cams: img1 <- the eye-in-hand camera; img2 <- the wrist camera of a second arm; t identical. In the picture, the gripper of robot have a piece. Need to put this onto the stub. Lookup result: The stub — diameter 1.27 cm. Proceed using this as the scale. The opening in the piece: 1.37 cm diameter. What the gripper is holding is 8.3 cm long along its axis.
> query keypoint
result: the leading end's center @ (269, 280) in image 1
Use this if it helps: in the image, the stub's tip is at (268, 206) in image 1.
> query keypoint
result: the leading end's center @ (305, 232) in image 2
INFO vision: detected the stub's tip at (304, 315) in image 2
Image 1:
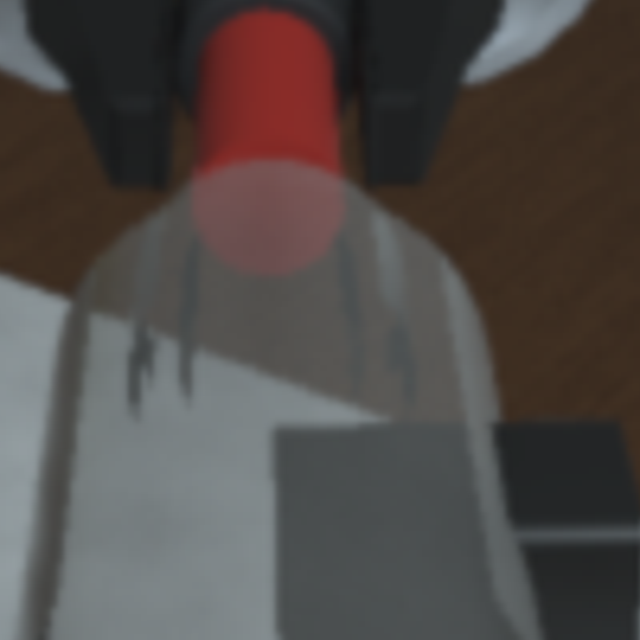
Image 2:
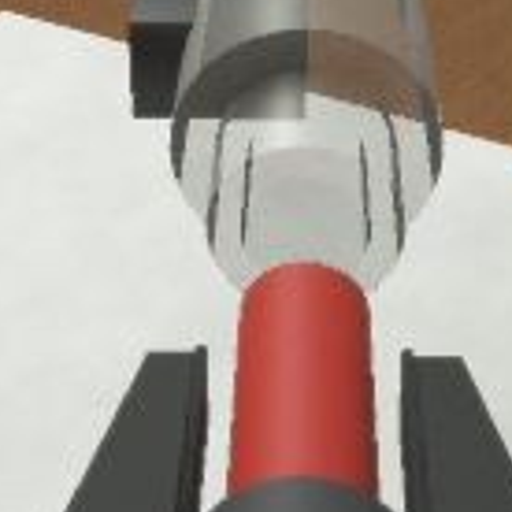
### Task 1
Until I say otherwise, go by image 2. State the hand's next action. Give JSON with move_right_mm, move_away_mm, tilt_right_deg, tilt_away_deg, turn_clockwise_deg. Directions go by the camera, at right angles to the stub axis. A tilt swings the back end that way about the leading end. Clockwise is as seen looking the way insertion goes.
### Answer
{"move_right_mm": 0.0, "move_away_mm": 0.0, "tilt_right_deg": 0, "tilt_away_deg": 0, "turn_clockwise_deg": 0}
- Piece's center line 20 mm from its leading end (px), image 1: (272, 407)
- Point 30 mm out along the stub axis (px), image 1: (271, 383)
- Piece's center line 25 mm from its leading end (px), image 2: (306, 111)
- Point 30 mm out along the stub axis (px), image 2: (306, 149)
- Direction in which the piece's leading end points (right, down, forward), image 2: [-0.03, 0.42, -0.91]
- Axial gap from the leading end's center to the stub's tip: 13.6 mm
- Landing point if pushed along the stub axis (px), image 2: (304, 315)
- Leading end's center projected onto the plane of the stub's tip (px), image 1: (268, 206)

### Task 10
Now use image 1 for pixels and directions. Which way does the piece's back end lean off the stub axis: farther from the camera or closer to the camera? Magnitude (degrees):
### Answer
0.0°
